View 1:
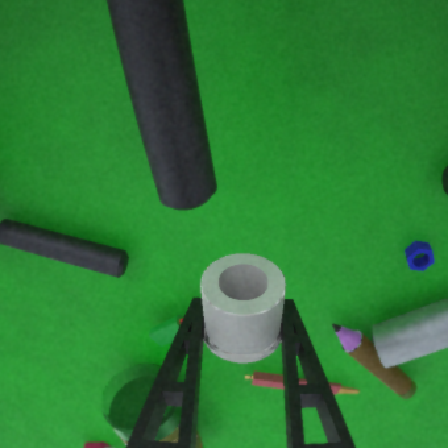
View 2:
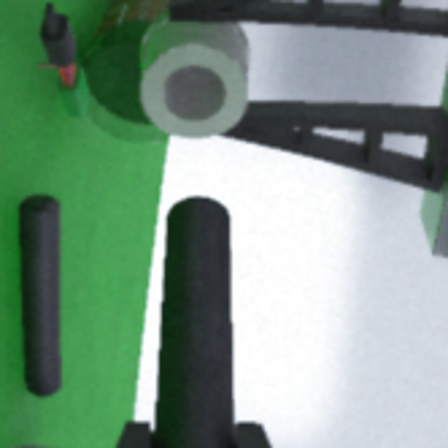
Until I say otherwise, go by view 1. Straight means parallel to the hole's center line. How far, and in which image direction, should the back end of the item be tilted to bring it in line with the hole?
8° to the right
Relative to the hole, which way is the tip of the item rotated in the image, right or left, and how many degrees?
Right, 8 degrees
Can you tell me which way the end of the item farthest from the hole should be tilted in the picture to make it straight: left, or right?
Right
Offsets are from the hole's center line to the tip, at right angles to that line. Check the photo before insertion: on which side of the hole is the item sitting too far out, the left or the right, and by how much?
The left, 13.6 mm
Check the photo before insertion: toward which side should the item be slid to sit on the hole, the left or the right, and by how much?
The right, 13.6 mm
